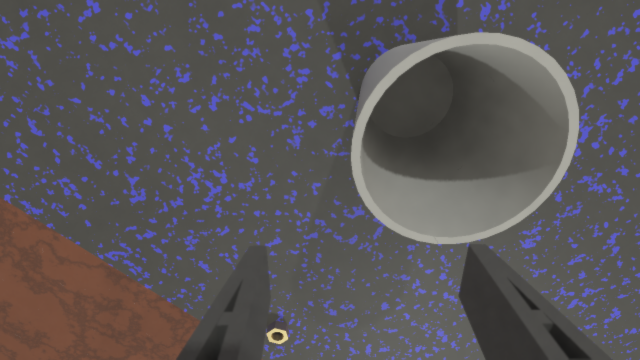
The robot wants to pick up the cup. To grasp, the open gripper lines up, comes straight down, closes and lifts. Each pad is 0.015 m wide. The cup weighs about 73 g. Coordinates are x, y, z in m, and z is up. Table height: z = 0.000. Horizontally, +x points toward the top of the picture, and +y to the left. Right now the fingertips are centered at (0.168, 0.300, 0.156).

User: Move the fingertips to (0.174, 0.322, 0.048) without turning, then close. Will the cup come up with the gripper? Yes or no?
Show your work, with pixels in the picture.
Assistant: Open fingertips: (250, 117) and (342, 116)
Their height above the table: 0.048 m
Way in: a finger hits the cup at (359, 157).
Answer: No

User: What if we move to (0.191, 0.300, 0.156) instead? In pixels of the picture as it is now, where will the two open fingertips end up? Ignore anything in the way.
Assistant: (261, 181) and (482, 179)
